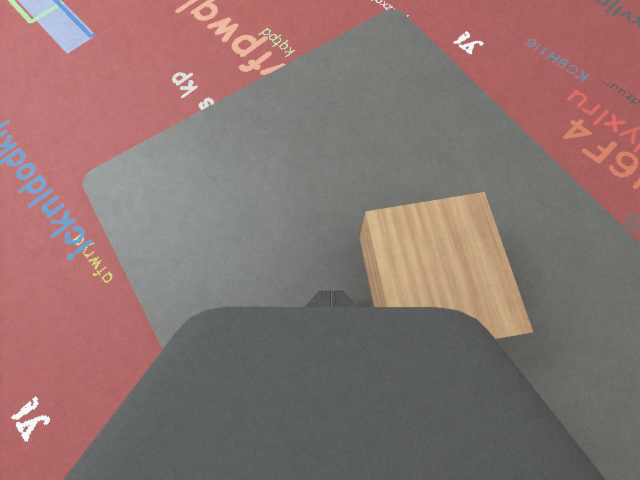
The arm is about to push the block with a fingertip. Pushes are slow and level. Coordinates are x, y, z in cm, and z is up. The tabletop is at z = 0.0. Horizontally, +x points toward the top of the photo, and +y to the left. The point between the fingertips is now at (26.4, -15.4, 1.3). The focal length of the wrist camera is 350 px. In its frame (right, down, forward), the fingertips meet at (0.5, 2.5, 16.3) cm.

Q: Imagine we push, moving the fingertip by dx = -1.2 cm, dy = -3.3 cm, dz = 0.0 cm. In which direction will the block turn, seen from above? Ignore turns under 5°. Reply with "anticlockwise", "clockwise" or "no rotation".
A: anticlockwise

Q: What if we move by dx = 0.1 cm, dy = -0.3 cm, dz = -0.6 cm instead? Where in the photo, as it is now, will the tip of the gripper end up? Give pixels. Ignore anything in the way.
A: (337, 294)

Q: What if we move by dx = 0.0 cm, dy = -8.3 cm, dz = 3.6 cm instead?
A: (561, 276)
